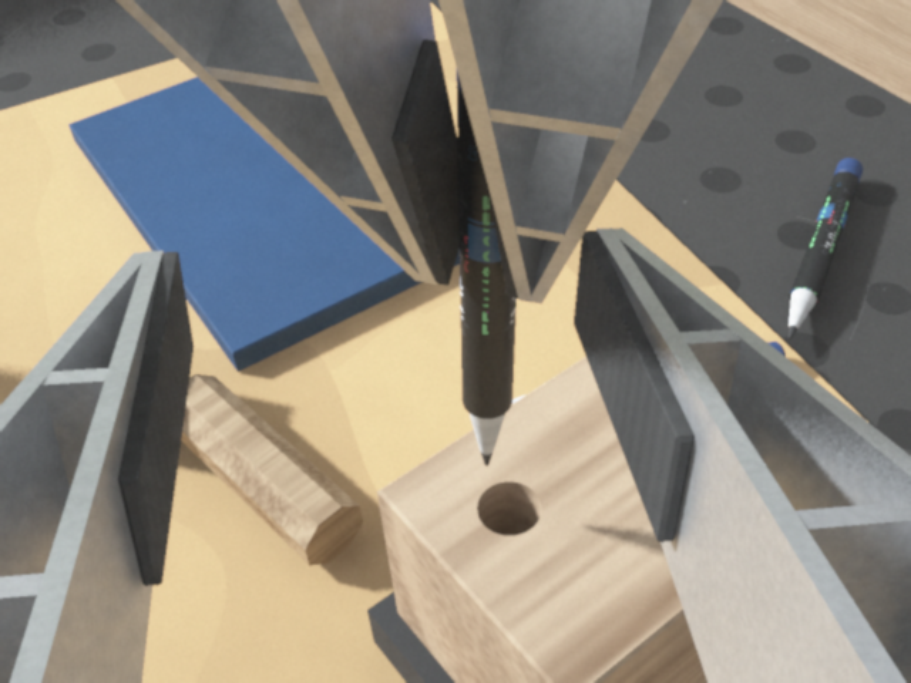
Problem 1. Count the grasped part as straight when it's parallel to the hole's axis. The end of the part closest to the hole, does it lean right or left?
It leans left.
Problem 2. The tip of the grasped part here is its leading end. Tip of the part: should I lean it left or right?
Right.
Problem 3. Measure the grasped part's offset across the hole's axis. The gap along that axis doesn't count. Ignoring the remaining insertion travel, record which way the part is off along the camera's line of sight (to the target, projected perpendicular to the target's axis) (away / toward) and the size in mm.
Away, 1 mm
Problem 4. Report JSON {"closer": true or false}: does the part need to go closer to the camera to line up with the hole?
{"closer": true}
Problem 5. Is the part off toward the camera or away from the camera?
away from the camera
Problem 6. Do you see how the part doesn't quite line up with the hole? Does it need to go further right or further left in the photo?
It needs to go further right.
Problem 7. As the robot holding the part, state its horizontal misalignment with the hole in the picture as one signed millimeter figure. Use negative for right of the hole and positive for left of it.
+4 mm
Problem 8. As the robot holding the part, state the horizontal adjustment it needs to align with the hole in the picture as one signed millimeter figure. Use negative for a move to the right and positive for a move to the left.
-4 mm
